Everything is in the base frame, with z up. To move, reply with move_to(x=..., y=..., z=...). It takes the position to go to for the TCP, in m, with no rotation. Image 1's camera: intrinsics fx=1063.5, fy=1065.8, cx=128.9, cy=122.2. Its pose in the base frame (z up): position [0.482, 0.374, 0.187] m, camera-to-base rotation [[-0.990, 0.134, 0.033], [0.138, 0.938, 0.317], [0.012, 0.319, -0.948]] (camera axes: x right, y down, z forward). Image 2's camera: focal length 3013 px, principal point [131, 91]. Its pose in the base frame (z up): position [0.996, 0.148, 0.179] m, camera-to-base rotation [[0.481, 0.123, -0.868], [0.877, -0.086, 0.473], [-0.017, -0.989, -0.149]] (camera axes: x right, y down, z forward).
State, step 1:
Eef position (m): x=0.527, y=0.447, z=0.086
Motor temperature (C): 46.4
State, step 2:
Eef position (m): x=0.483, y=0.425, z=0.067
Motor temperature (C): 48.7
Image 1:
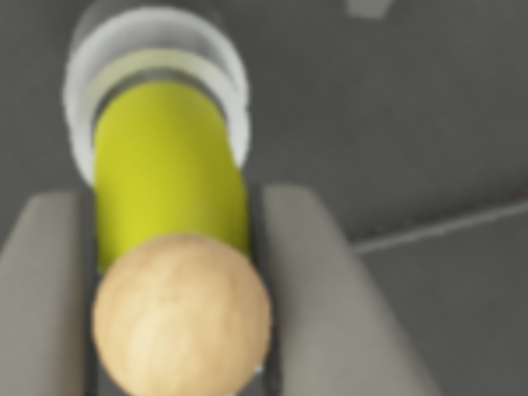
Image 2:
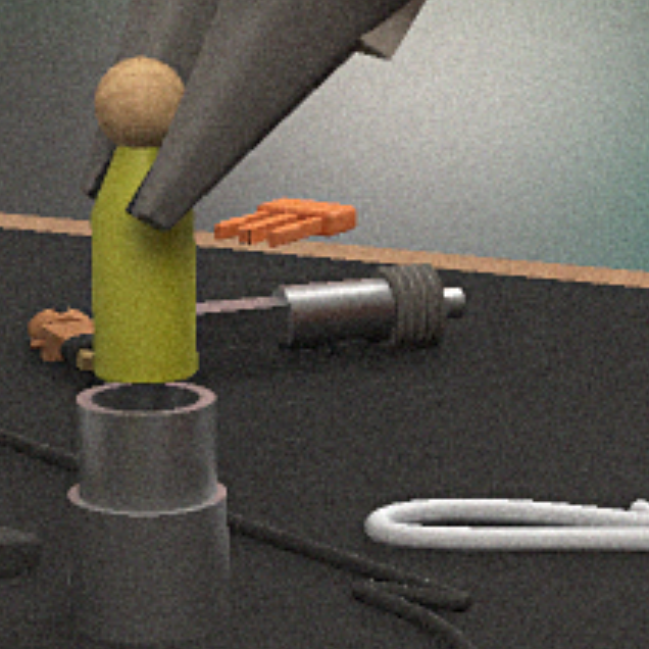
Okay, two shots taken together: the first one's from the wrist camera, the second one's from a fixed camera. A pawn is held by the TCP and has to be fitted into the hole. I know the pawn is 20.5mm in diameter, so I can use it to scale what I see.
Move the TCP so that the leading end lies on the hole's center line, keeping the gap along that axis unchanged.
move_to(x=0.483, y=0.425, z=0.067)
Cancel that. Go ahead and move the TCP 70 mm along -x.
move_to(x=0.413, y=0.425, z=0.067)
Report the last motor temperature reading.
48.7 C
